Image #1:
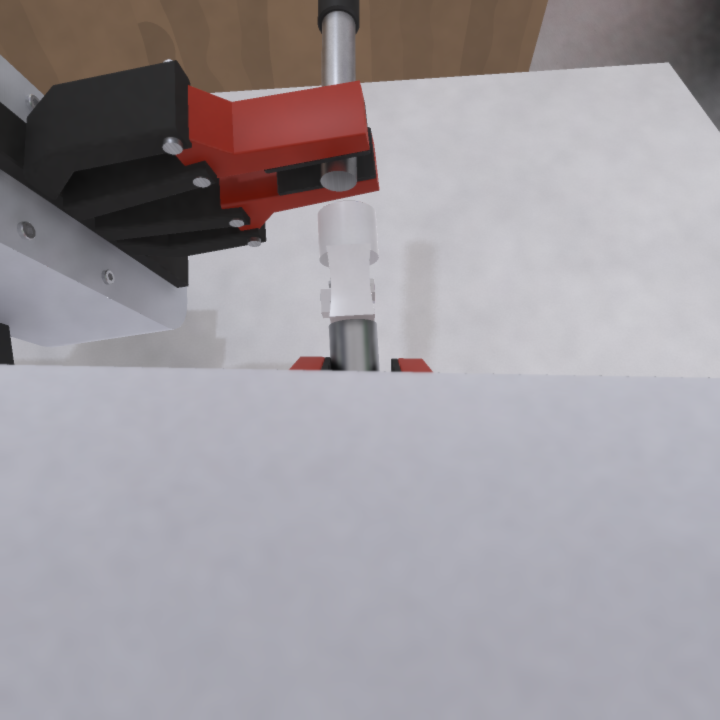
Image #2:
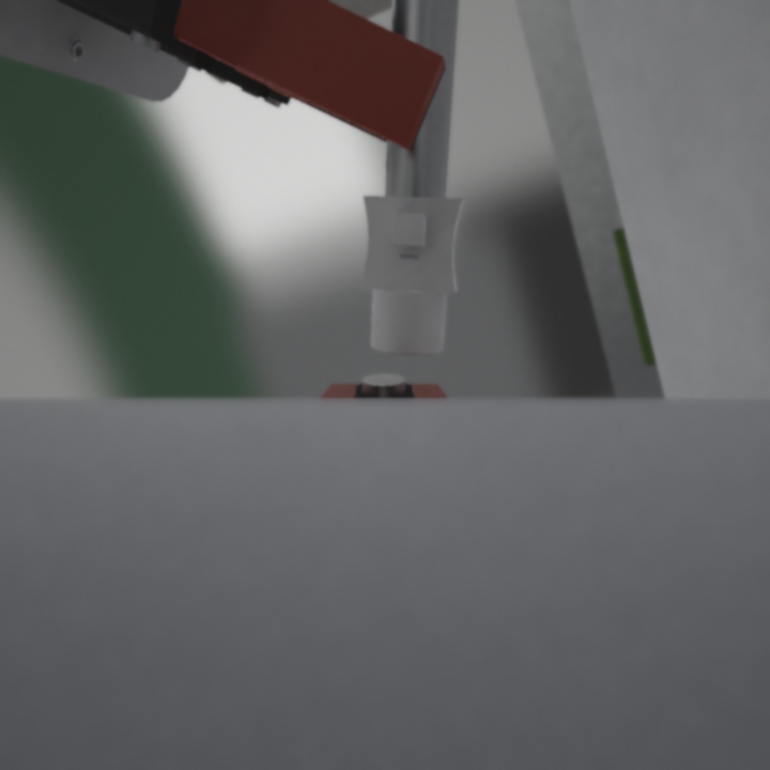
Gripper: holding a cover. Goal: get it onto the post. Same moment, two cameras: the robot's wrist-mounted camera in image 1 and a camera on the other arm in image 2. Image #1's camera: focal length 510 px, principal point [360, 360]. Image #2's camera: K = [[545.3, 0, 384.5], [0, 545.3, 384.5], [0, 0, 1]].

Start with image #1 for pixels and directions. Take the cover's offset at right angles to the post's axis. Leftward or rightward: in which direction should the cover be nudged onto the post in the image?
Leftward
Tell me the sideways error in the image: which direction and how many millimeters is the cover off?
Right, 2 mm
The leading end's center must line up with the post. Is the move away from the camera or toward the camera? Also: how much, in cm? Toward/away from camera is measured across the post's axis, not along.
0.5 cm toward
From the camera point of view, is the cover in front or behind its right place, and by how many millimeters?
Behind, 5 mm
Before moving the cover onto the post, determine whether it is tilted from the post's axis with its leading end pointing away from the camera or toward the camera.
toward
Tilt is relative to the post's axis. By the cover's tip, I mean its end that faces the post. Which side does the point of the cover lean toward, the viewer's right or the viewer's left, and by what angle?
The viewer's left, 2.7°
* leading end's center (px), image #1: [346, 214]
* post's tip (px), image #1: [338, 181]
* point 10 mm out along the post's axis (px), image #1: [338, 213]
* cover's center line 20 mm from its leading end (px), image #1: [350, 280]
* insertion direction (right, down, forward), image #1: [-0.01, -0.97, 0.23]
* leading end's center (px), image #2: [406, 348]
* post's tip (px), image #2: [383, 379]
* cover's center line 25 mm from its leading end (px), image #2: [412, 236]
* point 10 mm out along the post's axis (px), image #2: [382, 337]
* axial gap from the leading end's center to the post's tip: 0.7 cm
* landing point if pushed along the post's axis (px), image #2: [406, 377]
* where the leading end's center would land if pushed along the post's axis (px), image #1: [346, 191]
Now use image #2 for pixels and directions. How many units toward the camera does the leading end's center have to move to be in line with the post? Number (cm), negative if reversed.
0.1
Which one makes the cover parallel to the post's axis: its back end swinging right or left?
left
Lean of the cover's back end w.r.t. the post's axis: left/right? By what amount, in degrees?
3.3° right
